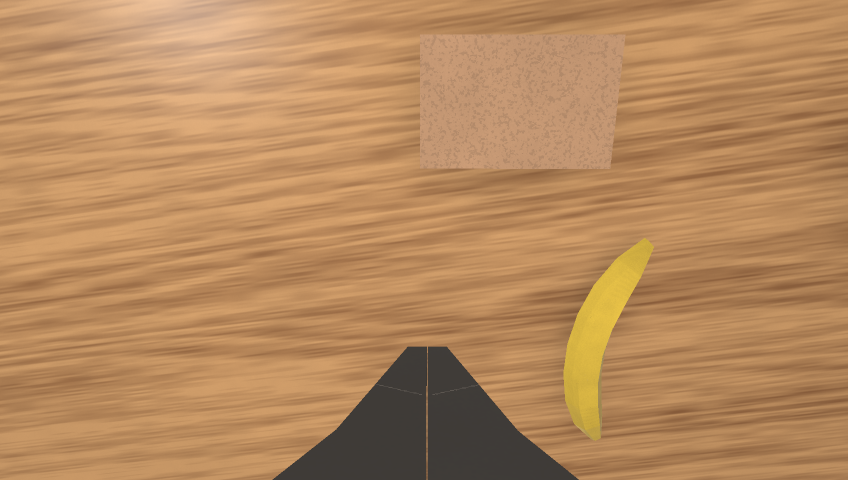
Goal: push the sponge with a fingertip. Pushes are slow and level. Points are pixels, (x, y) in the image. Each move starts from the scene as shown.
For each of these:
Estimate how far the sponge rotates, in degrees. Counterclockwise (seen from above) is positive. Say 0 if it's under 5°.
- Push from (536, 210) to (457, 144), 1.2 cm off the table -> -20
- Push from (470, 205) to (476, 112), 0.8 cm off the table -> -19
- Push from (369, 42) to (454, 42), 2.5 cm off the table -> -8
